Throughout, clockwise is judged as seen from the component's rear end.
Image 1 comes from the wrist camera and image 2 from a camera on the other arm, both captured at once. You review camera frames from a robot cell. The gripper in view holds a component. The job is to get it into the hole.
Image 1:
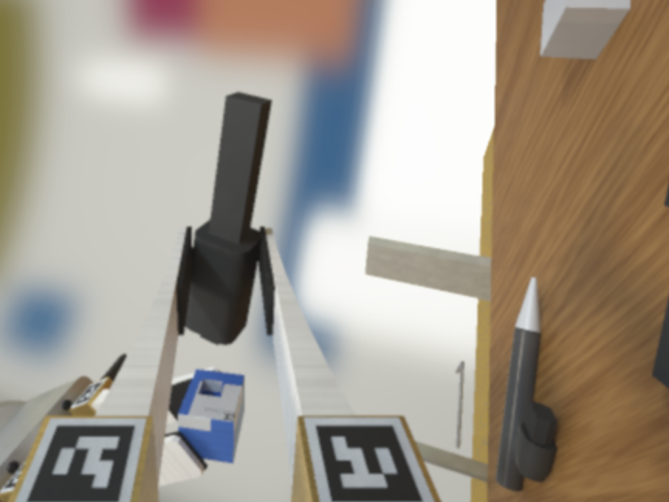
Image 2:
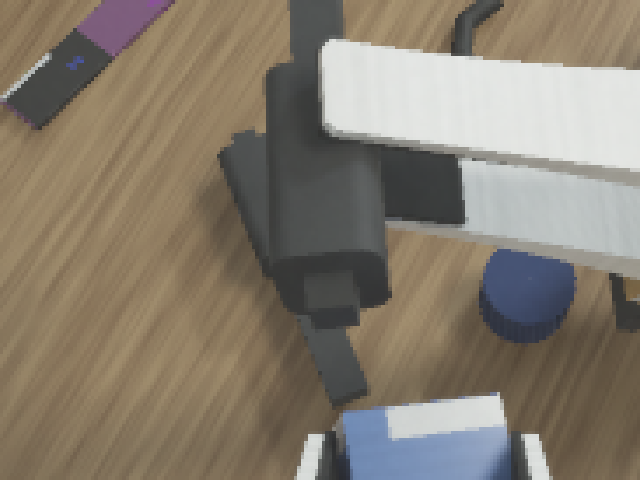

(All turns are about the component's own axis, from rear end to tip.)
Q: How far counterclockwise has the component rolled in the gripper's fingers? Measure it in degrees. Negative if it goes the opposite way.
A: -27
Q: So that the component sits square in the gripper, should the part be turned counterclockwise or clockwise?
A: Counterclockwise
